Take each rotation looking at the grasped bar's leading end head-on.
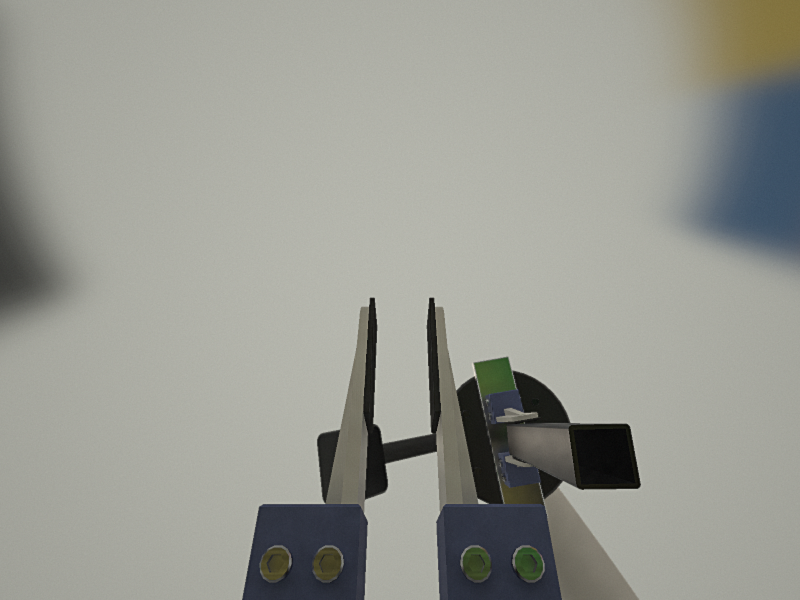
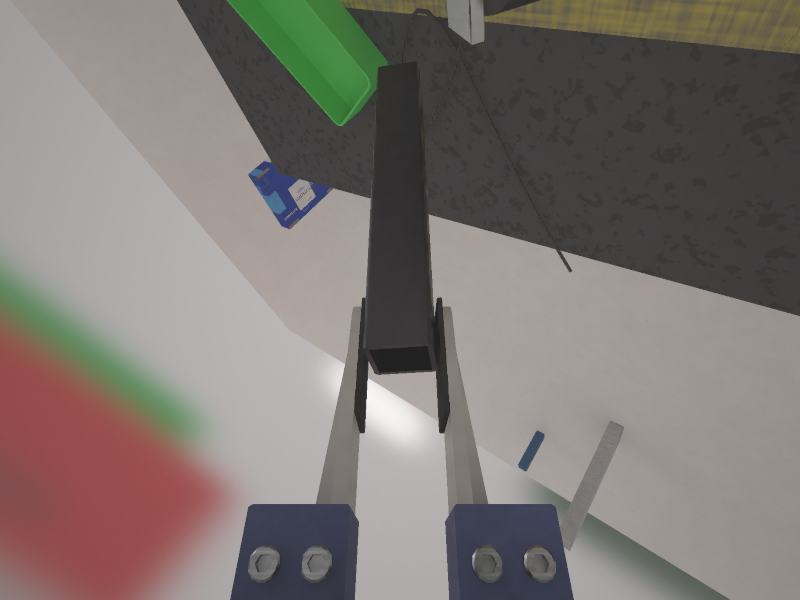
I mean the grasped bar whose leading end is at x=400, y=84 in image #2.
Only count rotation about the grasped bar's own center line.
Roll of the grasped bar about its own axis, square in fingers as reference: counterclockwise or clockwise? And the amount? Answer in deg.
clockwise, 7.8°
